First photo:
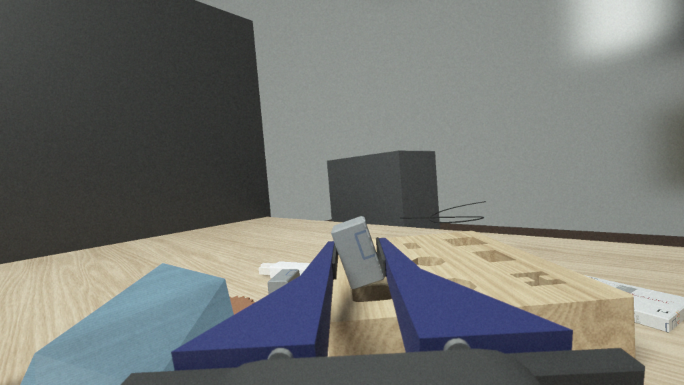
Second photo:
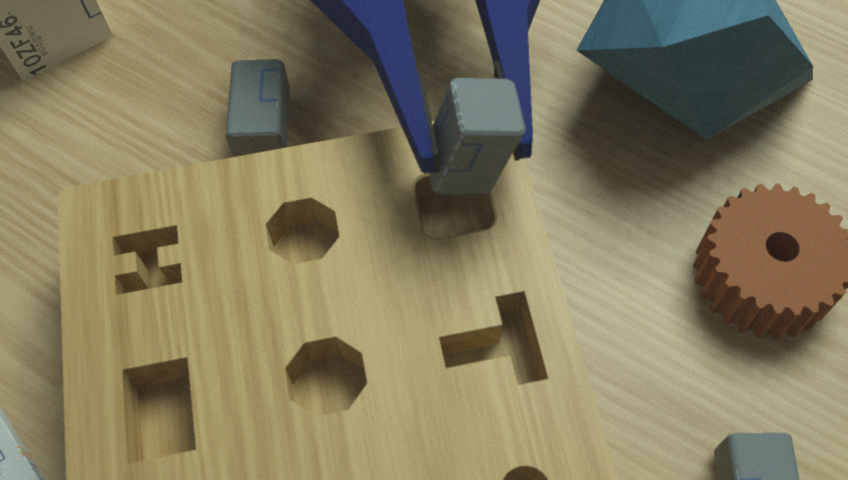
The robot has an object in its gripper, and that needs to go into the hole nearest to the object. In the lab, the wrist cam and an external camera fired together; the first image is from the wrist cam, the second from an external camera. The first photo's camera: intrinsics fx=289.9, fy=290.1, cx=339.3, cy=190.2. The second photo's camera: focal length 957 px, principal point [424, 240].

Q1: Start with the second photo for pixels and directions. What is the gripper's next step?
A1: Swing the object's upper end 15 deg left and 3 deg toward the camera, pivoting on its tip. Twist it 3 deg counterclockwise, as seen from its upper end. Move the object 5.3 mm toward the camera. Then guide it straight in.
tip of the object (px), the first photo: [367, 279]
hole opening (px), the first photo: [371, 292]
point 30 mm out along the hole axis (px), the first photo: [366, 233]
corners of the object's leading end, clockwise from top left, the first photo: [352, 278], [380, 268], [384, 279], [352, 290]
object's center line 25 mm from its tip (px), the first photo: [350, 230]
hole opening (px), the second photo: [454, 201]
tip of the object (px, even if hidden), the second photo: [457, 168]
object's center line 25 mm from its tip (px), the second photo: [484, 113]
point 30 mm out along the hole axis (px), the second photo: [455, 142]
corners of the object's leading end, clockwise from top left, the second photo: [425, 144], [479, 144], [489, 192], [434, 193]
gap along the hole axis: 8.7 mm
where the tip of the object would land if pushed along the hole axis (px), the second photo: [457, 185]
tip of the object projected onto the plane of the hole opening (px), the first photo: [368, 296]
